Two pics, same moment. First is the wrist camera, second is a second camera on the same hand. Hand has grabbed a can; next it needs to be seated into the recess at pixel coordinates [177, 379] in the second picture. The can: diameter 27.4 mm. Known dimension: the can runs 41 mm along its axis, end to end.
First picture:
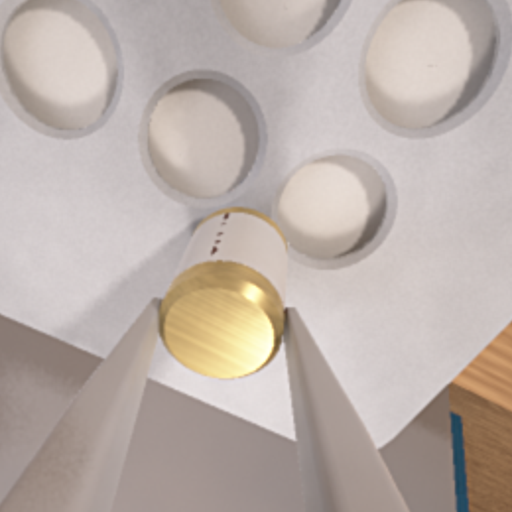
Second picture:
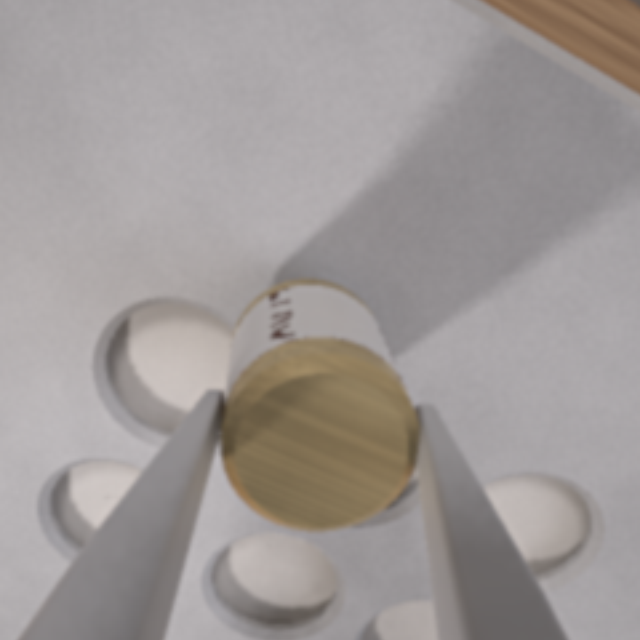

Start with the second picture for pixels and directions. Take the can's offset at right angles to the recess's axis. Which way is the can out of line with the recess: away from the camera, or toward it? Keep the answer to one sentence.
It is out of line toward the camera.

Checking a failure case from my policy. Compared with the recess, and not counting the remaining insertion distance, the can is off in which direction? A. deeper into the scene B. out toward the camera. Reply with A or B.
B

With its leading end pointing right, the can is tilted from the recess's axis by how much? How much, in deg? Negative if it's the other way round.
-4

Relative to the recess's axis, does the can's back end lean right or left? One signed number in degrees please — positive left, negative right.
-4

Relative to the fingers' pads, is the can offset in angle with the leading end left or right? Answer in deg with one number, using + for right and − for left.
-5

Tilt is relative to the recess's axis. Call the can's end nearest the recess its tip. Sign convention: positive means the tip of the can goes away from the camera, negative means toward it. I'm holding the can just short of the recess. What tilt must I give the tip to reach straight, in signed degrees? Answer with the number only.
-6

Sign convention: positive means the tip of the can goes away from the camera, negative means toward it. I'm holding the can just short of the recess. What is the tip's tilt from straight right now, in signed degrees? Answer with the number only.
6
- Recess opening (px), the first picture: (333, 213)
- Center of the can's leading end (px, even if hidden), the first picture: (238, 251)
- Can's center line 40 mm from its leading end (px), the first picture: (218, 332)
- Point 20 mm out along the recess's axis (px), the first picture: (346, 238)
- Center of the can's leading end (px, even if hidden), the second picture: (305, 349)
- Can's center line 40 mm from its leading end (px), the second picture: (320, 449)
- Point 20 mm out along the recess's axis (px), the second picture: (155, 429)
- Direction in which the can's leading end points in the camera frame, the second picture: [-0.02, -0.46, 0.89]
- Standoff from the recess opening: 6 mm
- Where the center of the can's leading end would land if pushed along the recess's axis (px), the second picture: (307, 337)
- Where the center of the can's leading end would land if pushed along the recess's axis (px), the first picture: (238, 244)

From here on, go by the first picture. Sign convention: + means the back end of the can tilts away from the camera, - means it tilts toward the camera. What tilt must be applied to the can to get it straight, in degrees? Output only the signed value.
-2

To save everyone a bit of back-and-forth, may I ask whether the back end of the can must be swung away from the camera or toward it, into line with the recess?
Toward
